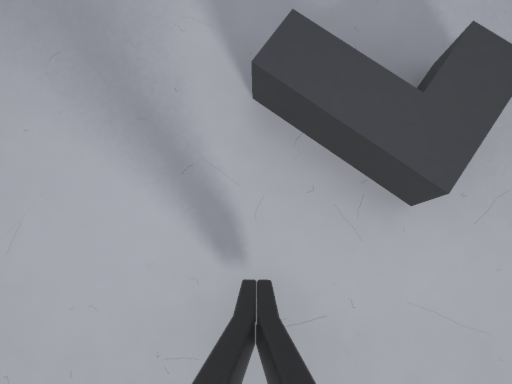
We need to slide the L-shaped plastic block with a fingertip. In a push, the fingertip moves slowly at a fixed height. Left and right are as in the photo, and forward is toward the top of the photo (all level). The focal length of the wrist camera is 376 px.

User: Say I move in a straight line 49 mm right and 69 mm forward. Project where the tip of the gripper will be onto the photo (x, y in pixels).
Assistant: (373, 123)

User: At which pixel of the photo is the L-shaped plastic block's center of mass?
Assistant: (385, 108)

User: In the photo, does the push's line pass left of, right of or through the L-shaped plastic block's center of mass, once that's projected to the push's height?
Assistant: Through it

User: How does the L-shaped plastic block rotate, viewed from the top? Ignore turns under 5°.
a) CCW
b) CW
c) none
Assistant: c

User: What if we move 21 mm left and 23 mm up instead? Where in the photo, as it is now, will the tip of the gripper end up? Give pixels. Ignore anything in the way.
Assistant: (190, 300)
